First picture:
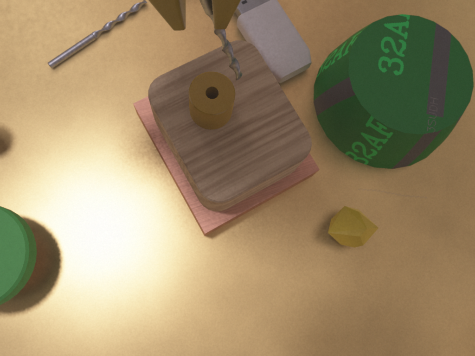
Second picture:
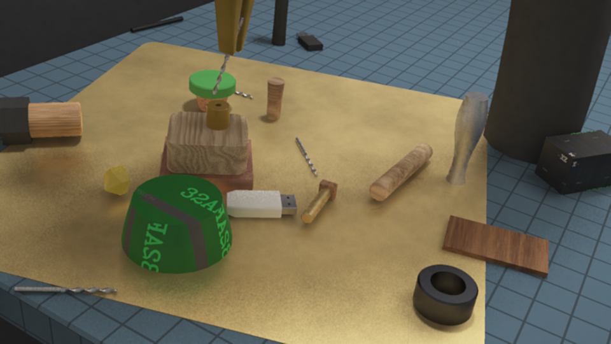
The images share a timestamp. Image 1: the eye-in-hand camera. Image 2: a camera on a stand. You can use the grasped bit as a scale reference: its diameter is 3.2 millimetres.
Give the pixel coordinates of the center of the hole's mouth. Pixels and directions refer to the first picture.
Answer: [212, 92]
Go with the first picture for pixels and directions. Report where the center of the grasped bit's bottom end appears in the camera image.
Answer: [239, 76]
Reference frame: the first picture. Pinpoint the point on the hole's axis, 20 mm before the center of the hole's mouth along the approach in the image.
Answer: [214, 66]
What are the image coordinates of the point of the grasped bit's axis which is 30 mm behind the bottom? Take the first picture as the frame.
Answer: [211, 12]
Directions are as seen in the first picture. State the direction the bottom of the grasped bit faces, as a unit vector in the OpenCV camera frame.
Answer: [0.25, 0.37, 0.90]
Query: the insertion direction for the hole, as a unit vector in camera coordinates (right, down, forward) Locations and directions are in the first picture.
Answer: [-0.08, 0.21, 0.97]
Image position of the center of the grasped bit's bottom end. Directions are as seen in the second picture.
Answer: [213, 93]
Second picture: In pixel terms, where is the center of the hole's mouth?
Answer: [218, 104]
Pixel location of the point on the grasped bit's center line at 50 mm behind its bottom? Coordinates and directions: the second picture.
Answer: [239, 24]
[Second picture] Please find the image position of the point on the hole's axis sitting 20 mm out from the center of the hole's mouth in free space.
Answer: [219, 78]
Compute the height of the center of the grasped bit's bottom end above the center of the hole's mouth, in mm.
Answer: 12.0 mm
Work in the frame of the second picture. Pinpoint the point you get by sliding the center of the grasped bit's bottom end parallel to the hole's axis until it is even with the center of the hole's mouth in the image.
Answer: [213, 109]
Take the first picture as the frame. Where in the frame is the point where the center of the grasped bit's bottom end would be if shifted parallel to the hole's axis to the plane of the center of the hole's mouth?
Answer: [236, 91]
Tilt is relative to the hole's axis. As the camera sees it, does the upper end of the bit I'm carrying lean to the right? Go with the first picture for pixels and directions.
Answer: No
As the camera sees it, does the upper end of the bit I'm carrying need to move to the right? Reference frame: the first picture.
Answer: Yes
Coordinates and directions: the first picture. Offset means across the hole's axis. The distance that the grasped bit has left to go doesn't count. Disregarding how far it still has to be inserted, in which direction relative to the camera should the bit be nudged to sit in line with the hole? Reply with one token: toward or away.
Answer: toward
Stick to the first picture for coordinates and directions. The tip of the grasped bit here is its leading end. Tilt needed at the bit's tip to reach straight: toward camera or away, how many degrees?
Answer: Away, 7.7°
